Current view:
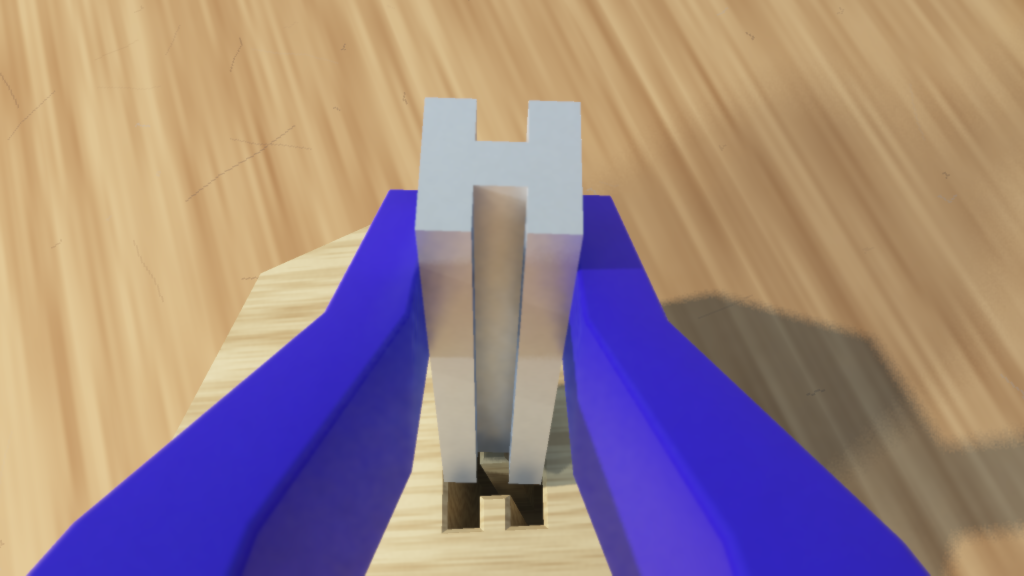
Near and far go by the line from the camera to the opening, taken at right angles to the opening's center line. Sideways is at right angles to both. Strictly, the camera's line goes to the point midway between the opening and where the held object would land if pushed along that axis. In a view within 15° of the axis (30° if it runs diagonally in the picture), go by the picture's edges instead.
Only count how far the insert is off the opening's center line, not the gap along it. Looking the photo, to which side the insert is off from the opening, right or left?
Right
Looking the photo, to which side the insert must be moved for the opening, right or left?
Left
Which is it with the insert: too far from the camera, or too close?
Too far from the camera, 4 mm.
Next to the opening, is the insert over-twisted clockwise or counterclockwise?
clockwise
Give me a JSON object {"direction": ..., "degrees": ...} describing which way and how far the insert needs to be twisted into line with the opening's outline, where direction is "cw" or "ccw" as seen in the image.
{"direction": "ccw", "degrees": 1.7}
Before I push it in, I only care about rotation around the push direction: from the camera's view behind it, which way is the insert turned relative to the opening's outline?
Clockwise
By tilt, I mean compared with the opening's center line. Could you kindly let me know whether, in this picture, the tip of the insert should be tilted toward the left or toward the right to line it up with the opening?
The tip should be tilted toward the right.
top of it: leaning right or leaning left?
right
